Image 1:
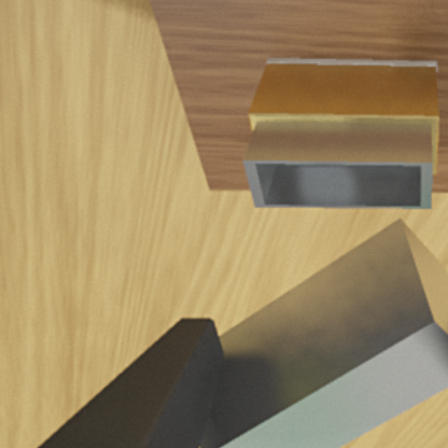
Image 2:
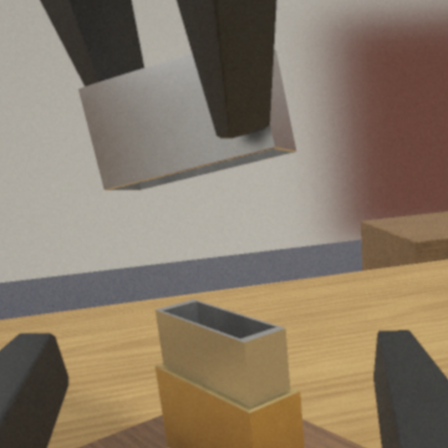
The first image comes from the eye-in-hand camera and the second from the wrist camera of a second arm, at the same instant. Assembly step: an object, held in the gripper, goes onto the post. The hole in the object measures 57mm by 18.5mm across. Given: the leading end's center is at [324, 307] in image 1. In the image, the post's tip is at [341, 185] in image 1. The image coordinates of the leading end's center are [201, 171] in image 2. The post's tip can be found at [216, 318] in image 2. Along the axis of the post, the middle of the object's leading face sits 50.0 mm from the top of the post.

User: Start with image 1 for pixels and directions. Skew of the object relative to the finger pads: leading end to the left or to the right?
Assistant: left
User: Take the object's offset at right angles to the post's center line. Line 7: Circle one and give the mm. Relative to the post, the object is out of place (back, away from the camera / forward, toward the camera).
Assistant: Back, away from the camera, 0.7 mm
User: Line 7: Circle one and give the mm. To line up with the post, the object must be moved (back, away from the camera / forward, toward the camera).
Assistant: Forward, toward the camera, 0.7 mm
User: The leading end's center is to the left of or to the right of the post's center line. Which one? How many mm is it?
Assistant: 0.1 mm right
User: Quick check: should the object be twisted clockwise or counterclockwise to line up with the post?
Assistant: clockwise
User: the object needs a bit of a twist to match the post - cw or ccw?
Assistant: cw
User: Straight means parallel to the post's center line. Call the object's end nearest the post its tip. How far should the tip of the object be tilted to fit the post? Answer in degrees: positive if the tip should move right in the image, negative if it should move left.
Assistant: +13°
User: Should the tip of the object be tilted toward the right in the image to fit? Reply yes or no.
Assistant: yes
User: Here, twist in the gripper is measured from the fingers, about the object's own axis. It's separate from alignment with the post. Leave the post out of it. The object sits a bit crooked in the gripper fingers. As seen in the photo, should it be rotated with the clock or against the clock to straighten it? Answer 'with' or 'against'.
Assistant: with
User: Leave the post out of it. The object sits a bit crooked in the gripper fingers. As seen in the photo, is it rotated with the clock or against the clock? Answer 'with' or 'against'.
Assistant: against
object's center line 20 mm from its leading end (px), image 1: [335, 370]
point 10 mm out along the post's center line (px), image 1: [338, 205]
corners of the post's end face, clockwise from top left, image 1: [242, 160], [432, 162], [431, 209], [254, 207]
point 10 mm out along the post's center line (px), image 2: [213, 290]
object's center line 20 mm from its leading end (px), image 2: [186, 107]
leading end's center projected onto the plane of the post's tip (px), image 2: [217, 317]
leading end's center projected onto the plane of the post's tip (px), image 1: [341, 187]
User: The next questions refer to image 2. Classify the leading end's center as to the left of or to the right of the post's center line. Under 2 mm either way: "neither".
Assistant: neither
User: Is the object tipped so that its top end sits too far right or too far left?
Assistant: left
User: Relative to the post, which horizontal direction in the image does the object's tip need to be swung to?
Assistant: Left
